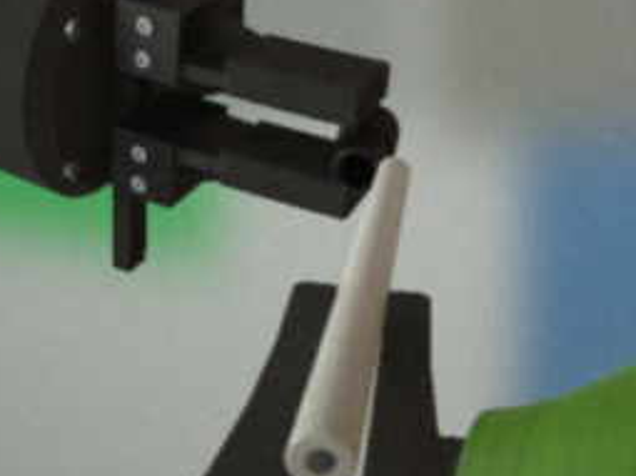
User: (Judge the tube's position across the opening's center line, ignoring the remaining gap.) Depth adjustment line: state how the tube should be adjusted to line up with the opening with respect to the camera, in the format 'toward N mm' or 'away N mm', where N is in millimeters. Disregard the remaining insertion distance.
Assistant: away 6 mm
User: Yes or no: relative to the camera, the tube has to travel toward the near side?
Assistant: No
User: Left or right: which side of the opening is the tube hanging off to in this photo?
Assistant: right
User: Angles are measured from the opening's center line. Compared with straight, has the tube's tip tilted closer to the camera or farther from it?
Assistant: Farther from the camera.
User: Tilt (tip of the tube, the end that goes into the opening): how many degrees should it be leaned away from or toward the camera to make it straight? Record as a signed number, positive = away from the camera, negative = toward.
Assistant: -11°
